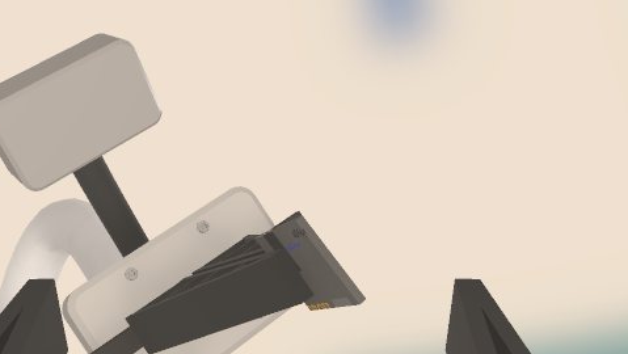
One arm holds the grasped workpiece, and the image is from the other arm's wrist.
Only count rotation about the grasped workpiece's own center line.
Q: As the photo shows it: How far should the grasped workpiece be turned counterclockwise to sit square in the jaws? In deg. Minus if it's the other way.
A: -4
